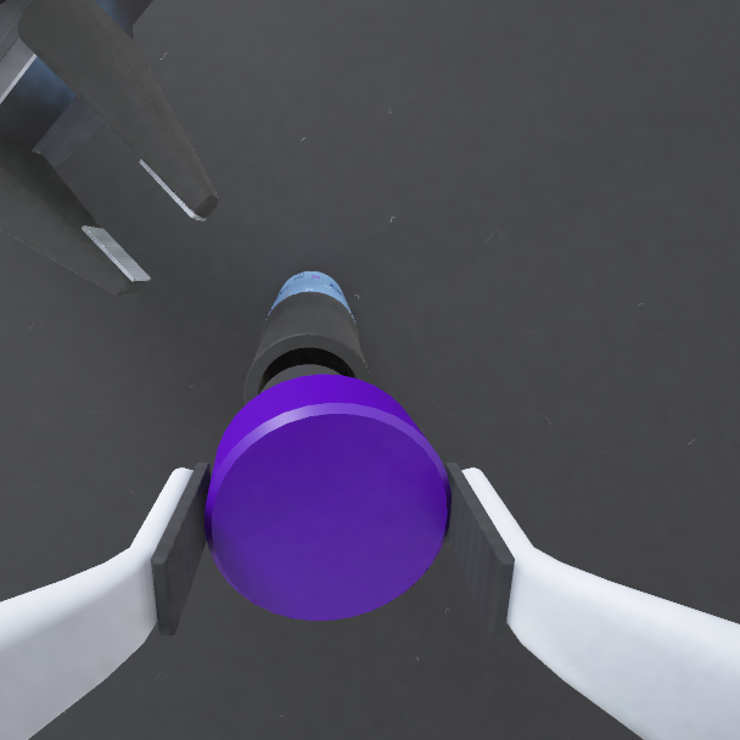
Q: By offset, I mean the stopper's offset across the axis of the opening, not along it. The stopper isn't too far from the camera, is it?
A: No, it isn't.

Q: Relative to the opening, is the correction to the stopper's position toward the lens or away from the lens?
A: Away from the lens

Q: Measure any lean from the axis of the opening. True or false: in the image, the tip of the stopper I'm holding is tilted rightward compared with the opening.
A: False

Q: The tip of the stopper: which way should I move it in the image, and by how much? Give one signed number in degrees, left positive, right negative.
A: -5°
